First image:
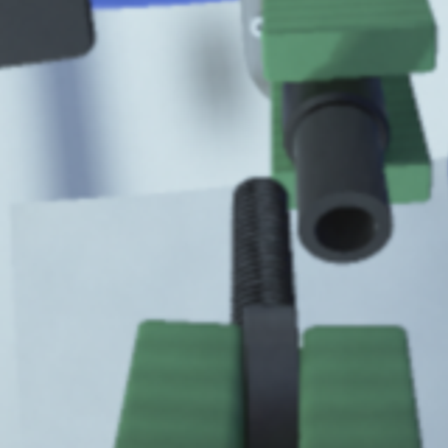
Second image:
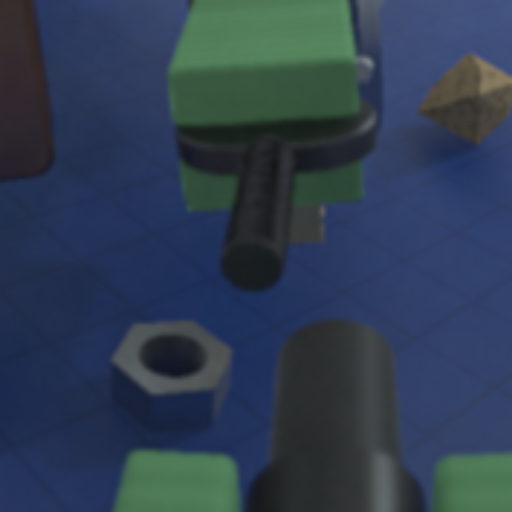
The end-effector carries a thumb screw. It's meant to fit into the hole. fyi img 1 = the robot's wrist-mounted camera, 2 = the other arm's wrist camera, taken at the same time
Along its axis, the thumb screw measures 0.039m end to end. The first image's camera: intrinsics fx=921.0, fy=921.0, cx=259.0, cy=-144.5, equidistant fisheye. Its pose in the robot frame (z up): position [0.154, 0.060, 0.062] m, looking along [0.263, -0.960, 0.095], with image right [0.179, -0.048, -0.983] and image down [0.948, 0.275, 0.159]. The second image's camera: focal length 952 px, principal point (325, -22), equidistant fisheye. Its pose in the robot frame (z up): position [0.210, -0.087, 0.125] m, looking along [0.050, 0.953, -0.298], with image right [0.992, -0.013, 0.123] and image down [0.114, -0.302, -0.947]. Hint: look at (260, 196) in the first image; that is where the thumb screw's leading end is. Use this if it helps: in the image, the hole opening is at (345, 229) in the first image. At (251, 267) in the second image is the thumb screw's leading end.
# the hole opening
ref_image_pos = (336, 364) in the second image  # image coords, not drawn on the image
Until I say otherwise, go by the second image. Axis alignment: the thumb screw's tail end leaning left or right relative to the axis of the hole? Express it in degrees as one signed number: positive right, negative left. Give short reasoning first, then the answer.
Tip at (251, 267)
30 mm back along its center line: (275, 134)
If it were straight, that would be at (272, 126)
The difference has a component of 3.0 px right
At about 8.52 px/mm, that's 3.0 / 8.52 = 0.4 mm
Its tail end leans asin(0.4 / 30) = 1° that way, so its tip points left
So: 1
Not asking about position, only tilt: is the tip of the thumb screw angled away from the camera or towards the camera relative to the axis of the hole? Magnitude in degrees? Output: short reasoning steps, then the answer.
Tip at (251, 267)
30 mm back along its center line: (275, 134)
If it were straight, that would be at (272, 126)
The difference has a component of 7.3 px away from the camera
At about 7.68 px/mm, that's 7.3 / 7.68 = 1.0 mm
Its tail end leans asin(1.0 / 30) = 2° that way, so its tip points towards the camera
So: towards, 2°
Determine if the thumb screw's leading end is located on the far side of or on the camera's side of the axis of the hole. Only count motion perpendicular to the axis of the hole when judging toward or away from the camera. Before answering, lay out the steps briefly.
The second image: tip at (251, 267), hole at (336, 364)
The first image: tip at (260, 196), hole at (345, 229)
Let g be the gap along the axis, d the offset away from the second image's camera, and s the offset to the right in the second image
s ≈ -8.1 mm
In the second image it looks 8.6 mm out along the axis: 0.63 g - 0.77 d - 0.06 s = 8.6
In the first image it looks -8.3 mm across the axis (right is positive): 1.0 d + 0.01 s = -8.3
Solving: g = 2.8 mm, d = -8.2 mm
So: camera's side
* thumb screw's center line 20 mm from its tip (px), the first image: (264, 339)
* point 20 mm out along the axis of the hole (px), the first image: (358, 365)
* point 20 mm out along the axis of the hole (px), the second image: (336, 249)
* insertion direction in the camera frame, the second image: [-0.01, 0.27, -0.96]
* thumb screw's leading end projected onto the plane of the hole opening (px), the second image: (248, 285)
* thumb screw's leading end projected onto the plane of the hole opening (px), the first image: (260, 179)
